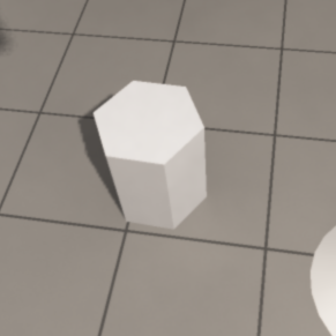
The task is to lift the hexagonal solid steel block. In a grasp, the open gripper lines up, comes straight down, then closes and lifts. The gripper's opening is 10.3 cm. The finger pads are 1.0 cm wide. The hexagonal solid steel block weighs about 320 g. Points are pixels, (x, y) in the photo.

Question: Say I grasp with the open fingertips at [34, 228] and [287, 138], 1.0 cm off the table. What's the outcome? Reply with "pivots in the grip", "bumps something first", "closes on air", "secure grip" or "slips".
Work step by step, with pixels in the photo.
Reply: Way in: clear.
The fingers overlap it by 3.4 cm from their tips.
Width at the pads: 3.3 cm
Once gripped, the pads press on it head-on.
Weight: about 320 g
Center of mass: [154, 157], 0.4 cm horizontally from the middle of where it's gripped
The pads can hold that.
Answer: secure grip
